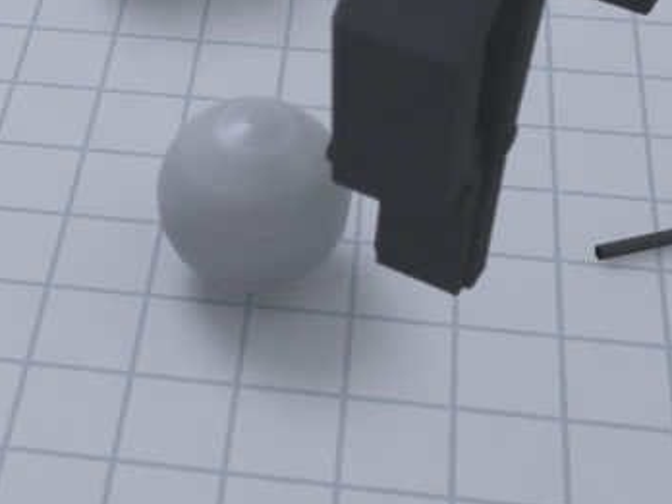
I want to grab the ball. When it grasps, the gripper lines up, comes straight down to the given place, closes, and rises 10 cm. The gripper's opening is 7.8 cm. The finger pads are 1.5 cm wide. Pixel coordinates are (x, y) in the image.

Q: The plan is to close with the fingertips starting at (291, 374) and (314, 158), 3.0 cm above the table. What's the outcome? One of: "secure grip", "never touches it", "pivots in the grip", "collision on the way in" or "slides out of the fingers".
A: collision on the way in
